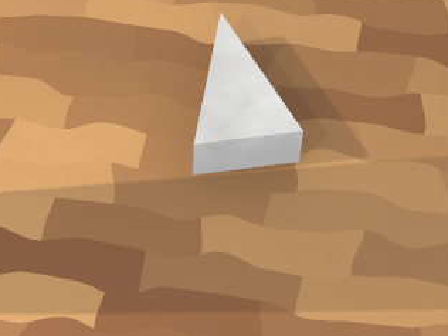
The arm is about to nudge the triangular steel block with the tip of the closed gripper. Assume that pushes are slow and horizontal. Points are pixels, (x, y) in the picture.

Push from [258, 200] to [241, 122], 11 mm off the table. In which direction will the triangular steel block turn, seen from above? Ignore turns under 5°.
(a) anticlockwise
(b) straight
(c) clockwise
b
